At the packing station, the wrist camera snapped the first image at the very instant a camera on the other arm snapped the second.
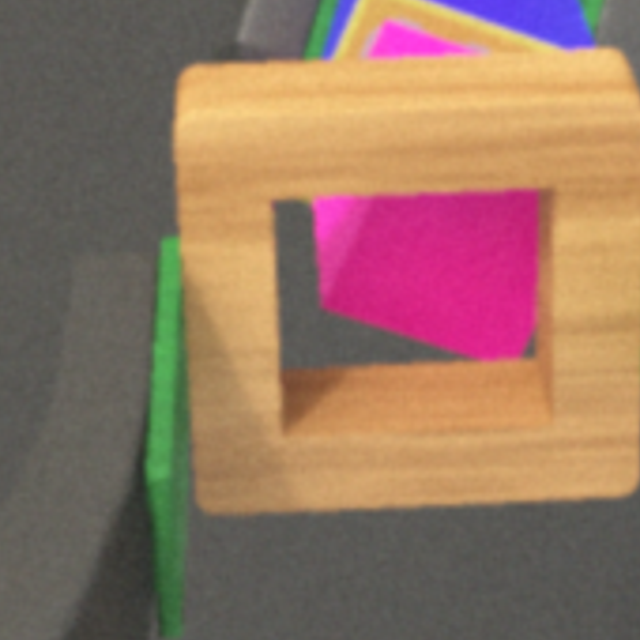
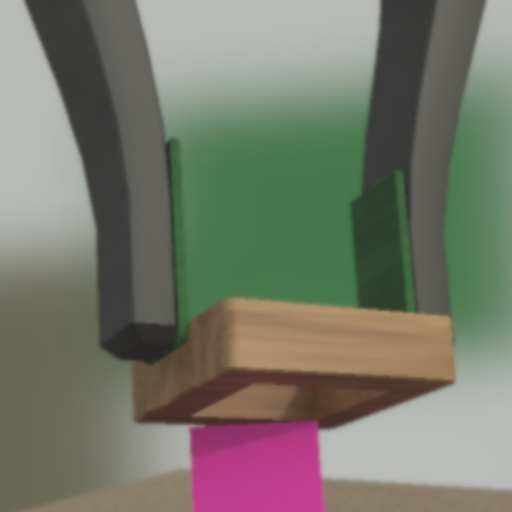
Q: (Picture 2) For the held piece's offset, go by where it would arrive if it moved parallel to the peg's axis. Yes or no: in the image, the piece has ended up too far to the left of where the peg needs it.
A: No
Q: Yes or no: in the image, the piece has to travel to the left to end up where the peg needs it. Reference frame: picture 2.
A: Yes
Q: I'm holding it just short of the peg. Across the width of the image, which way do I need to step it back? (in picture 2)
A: To the left.
